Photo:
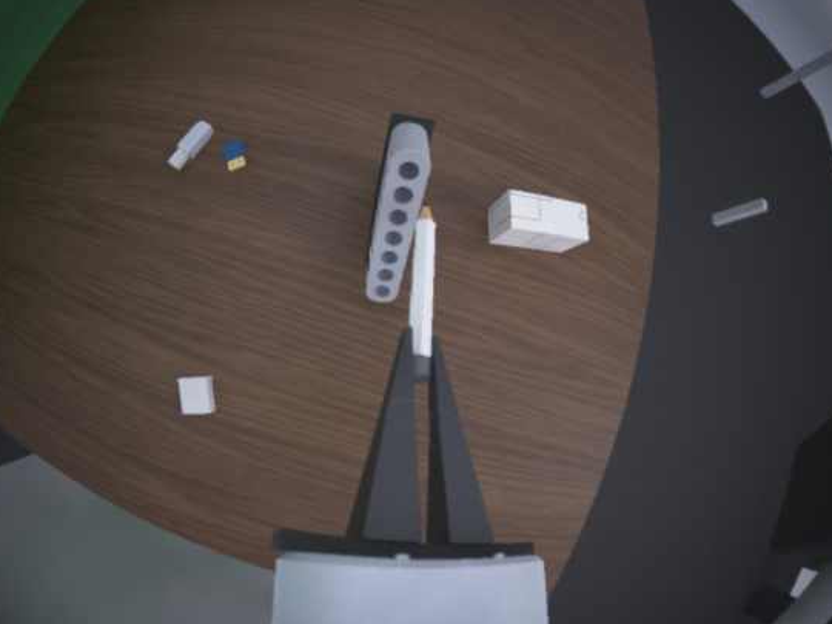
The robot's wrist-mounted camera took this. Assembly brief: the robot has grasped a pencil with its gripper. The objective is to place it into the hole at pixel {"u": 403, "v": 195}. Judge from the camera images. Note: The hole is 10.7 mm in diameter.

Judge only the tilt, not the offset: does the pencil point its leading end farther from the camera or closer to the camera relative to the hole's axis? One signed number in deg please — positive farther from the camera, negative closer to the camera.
-14

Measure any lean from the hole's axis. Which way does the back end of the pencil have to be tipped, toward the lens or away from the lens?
Toward the lens

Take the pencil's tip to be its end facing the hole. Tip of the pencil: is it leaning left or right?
Right.

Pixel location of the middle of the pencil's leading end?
(426, 202)

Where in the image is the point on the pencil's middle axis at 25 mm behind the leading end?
(424, 240)

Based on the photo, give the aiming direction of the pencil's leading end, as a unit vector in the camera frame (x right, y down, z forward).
[0.06, -0.91, 0.40]

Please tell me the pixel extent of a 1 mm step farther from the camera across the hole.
1.6

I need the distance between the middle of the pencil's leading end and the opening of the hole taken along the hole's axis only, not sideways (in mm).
4.9
